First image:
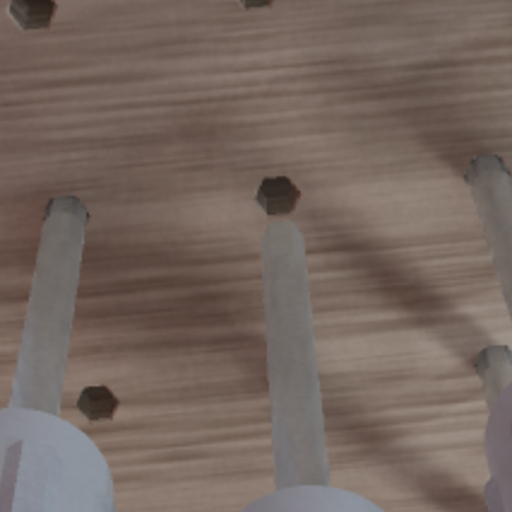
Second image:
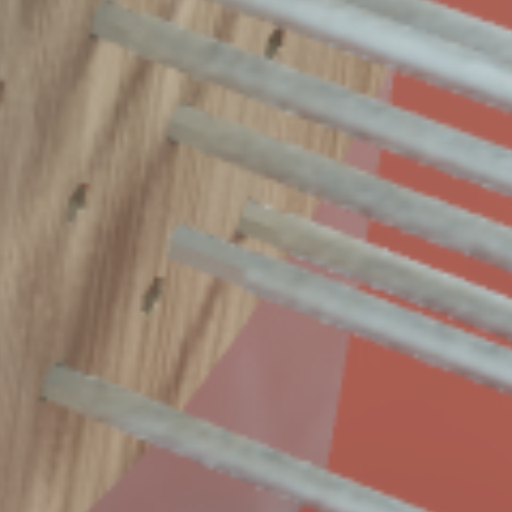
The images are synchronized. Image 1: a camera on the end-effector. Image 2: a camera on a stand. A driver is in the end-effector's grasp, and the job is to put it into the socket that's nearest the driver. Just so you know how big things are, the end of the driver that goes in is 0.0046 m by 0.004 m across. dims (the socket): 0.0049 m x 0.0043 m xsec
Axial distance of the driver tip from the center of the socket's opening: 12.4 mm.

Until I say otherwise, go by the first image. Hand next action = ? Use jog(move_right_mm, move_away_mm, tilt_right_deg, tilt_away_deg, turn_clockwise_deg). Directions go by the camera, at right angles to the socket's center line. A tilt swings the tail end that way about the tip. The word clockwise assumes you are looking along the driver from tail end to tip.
jog(-0.1, 0.0, 0, 0, 0)
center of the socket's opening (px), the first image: (276, 196)
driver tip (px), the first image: (281, 237)
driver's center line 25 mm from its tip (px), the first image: (290, 335)
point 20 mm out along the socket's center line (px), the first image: (282, 265)
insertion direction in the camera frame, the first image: [-0.06, -0.53, 0.85]
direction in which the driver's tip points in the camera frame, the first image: [-0.06, -0.53, 0.84]
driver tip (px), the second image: (174, 240)
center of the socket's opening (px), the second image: (77, 203)
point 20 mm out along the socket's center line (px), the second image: (234, 265)
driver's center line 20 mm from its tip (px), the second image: (334, 303)
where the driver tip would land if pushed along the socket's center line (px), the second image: (77, 202)
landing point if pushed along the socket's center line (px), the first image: (278, 196)
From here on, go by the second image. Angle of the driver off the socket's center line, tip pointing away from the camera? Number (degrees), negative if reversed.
0
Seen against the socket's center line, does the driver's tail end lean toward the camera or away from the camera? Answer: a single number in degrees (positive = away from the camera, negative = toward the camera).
0
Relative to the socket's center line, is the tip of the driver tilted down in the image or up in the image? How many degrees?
0°
